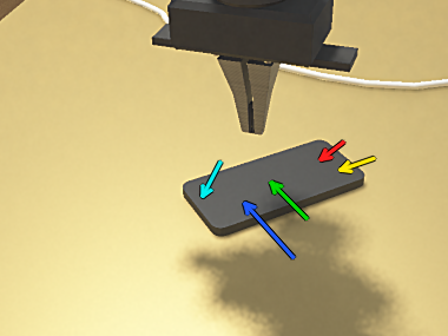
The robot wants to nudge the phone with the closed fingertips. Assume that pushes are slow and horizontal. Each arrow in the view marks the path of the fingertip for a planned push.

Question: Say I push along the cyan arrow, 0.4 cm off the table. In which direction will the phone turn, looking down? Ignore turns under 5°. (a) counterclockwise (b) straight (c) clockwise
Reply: a
